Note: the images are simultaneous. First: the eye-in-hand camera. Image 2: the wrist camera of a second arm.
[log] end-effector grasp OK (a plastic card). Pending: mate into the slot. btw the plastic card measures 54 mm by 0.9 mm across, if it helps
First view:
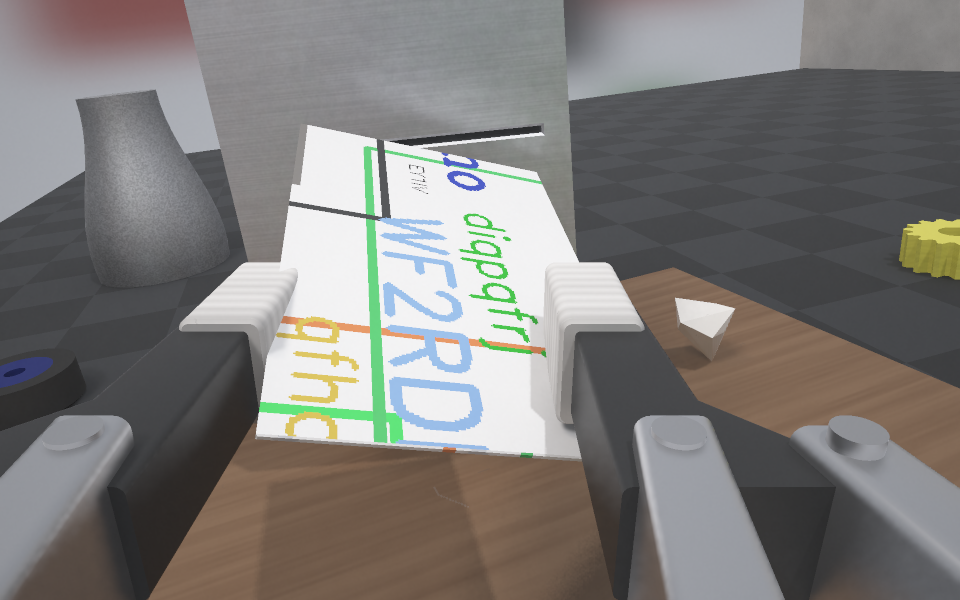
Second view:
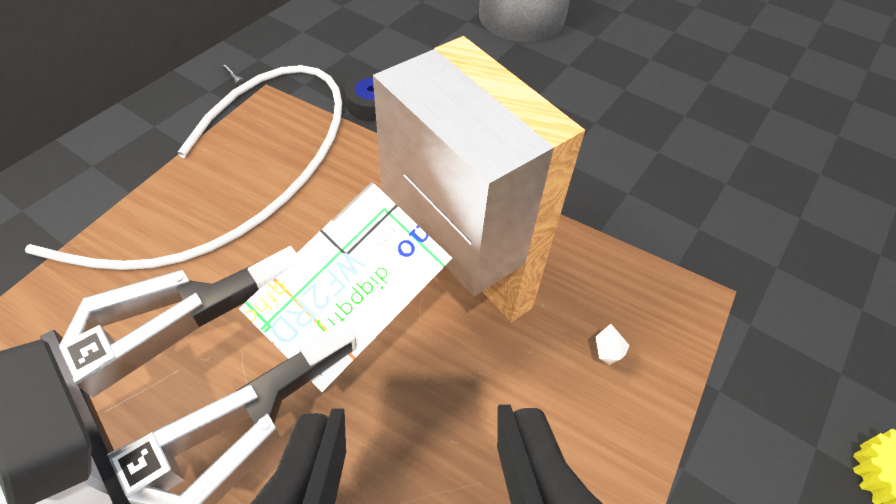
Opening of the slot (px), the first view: x=429, y=140
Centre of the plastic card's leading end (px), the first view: x=424, y=150
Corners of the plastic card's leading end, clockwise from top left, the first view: x=307, y=124, x=530, y=170, x=529, y=174, x=306, y=128
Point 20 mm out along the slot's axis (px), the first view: x=422, y=154
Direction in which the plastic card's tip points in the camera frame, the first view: [-0.16, -0.61, 0.78]
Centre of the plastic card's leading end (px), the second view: x=411, y=219
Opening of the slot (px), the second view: x=435, y=206
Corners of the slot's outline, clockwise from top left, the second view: x=404, y=173, x=469, y=240, x=469, y=242, x=404, y=175
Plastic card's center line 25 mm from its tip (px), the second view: x=375, y=256
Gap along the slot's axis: 14.4 mm
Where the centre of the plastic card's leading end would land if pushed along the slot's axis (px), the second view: x=435, y=206
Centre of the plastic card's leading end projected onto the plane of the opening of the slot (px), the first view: x=429, y=140

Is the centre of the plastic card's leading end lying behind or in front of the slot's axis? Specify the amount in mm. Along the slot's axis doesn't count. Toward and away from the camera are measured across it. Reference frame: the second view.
0.0 mm

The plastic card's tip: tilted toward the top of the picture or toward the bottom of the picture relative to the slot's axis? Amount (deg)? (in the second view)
16° up

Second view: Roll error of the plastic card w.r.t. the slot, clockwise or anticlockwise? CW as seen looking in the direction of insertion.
Clockwise

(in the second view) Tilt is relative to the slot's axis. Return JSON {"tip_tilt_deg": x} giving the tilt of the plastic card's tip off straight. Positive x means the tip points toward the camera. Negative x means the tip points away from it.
{"tip_tilt_deg": 10}

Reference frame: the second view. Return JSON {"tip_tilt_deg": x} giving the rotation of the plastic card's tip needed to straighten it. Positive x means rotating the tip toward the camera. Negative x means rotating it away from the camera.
{"tip_tilt_deg": -10}

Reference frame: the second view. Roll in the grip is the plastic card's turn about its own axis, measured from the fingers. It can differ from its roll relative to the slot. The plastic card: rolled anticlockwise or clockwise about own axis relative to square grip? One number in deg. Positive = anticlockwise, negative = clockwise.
-17

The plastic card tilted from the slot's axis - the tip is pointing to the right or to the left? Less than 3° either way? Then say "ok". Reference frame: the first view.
Left
